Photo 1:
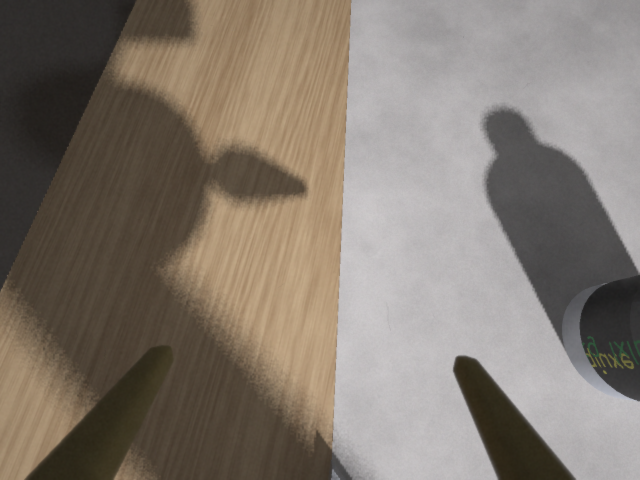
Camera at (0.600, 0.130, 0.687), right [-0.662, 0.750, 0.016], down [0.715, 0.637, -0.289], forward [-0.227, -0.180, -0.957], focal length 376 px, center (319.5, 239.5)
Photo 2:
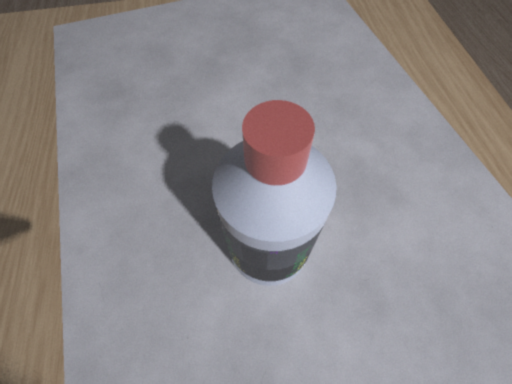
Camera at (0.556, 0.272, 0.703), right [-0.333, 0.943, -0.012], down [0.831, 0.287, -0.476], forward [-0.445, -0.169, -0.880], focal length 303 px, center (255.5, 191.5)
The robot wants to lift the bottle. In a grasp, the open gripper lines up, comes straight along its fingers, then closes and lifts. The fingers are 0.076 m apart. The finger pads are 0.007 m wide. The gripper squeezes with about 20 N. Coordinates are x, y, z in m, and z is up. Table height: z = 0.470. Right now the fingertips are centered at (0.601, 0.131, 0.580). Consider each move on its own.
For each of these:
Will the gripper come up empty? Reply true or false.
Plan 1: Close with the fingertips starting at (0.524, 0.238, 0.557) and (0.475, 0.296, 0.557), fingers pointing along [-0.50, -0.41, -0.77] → true
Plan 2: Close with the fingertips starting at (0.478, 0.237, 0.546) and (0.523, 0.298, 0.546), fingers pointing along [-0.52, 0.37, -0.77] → true
